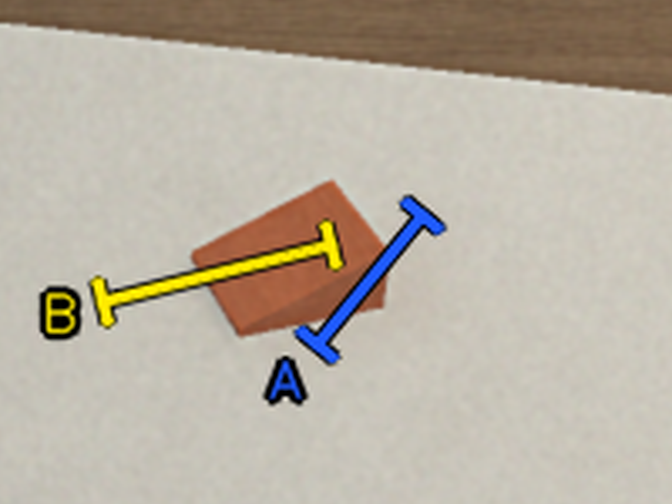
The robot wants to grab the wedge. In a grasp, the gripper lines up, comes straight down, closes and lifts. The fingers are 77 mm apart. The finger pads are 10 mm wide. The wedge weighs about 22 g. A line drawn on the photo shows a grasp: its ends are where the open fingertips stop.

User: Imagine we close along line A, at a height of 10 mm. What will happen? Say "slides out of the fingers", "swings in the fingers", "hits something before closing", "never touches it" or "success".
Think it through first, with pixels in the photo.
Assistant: Open fingertips: [317, 344] and [422, 215]
Way in: clear.
The fingers overlap it by 11 mm from their tips.
They meet a corner or a slope.
That's too steep for friction to hold.
Answer: slides out of the fingers
